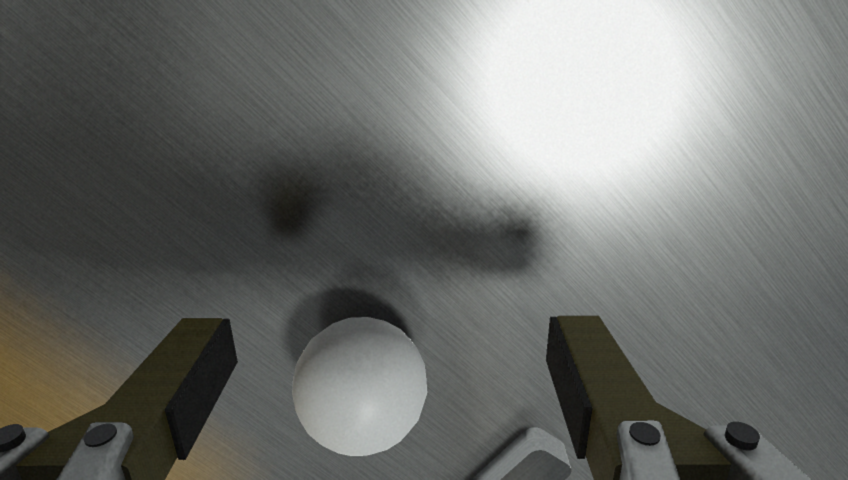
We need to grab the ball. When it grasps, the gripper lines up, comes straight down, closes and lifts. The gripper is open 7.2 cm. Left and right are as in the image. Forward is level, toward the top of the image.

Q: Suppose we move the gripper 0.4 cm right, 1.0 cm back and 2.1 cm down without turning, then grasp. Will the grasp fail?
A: Yes

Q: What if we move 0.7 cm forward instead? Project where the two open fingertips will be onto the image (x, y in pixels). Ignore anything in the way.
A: [229, 314] and [550, 312]

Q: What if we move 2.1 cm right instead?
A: [325, 340] and [640, 338]

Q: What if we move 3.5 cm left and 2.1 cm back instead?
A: [106, 410] and [397, 409]

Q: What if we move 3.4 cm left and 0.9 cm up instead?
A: [61, 364] and [395, 362]
